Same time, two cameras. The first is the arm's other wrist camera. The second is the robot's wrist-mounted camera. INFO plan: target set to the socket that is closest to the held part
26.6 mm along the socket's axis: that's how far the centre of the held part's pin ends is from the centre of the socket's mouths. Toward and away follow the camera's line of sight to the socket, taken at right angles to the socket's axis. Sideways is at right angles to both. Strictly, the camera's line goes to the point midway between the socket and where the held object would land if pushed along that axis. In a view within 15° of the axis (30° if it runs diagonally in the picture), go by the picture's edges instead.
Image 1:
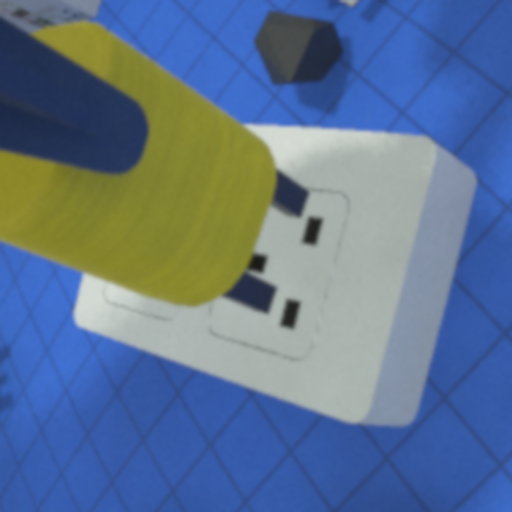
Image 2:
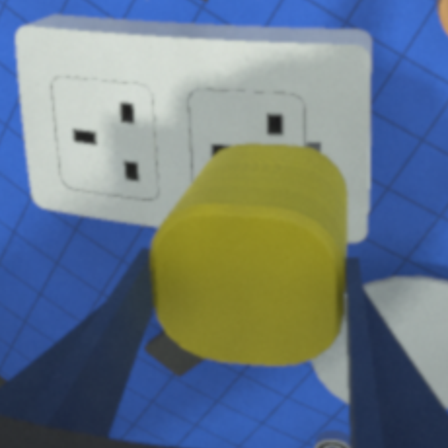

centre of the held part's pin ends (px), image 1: (251, 245)
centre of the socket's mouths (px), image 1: (274, 266)
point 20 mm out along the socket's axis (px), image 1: (222, 249)
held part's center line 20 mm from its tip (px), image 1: (193, 214)
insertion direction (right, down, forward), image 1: [0.55, 0.09, 0.83]
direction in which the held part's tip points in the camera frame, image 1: [0.48, 0.19, 0.86]
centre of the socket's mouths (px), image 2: (246, 153)
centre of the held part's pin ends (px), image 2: (281, 186)
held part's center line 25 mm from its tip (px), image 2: (270, 218)
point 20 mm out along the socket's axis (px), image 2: (233, 178)
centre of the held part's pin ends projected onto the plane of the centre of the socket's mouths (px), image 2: (293, 151)
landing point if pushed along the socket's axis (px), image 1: (321, 269)
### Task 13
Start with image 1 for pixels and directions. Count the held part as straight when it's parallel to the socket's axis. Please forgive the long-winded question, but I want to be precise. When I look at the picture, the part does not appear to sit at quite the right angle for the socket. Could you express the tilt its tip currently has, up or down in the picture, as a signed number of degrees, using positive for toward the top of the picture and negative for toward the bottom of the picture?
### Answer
-6°
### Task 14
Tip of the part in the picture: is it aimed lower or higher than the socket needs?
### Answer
lower
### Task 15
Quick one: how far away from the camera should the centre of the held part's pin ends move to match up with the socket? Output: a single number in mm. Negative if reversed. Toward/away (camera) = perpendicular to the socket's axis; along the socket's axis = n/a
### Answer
15.3
